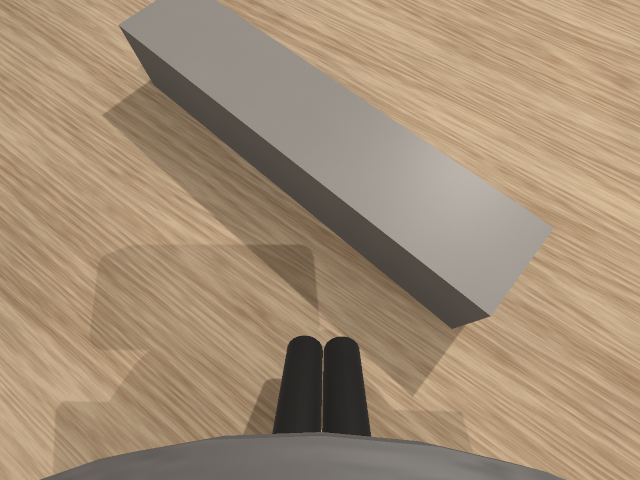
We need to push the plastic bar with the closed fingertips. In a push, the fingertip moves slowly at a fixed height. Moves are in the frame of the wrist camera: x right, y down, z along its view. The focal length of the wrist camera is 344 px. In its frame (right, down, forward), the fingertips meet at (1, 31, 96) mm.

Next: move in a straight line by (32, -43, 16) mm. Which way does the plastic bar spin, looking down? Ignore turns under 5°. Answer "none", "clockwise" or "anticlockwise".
anticlockwise

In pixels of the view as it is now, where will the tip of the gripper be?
(422, 202)

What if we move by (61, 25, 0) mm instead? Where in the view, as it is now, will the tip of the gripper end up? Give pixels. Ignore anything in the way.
(540, 439)

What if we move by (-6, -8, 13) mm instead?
(303, 311)

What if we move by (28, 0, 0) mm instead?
(425, 350)
